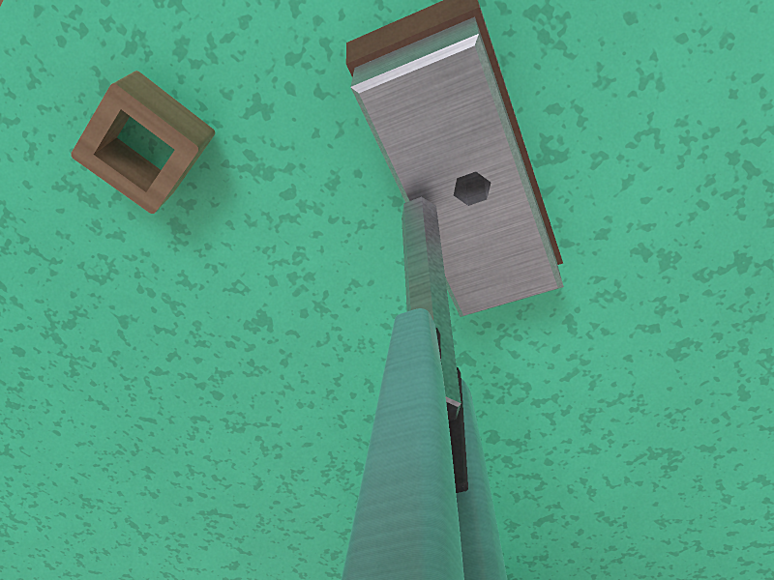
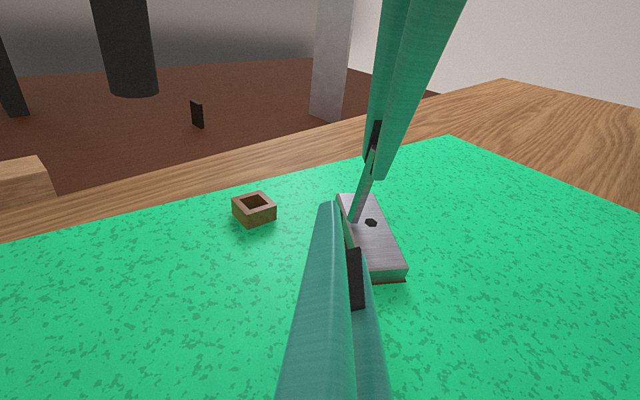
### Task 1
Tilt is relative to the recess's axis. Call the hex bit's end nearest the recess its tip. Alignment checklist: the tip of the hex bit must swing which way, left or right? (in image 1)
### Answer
right
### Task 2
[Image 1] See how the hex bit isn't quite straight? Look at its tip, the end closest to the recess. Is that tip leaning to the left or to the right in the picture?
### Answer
Left
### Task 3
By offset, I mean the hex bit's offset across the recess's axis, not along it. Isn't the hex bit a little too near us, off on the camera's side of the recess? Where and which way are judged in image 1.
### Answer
No
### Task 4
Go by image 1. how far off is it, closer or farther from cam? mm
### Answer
farther, 3.5 mm
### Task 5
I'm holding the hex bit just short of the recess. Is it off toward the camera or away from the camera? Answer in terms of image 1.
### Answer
It's off away from the camera.
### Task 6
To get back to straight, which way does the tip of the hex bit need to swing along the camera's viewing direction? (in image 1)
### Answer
Away from the camera
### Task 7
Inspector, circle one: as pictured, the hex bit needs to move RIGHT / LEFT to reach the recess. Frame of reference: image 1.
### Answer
Right
